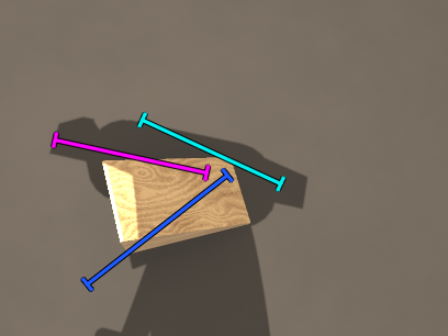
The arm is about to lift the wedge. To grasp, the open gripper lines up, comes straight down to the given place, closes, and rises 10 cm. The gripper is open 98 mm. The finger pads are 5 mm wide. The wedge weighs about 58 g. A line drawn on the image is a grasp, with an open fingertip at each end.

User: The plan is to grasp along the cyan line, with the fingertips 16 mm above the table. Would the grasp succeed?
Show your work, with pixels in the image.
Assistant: Open fingertips: (142, 120) and (280, 183)
Way in: clear.
Between the pads: nothing. They close 5 mm short of it.
Answer: No.
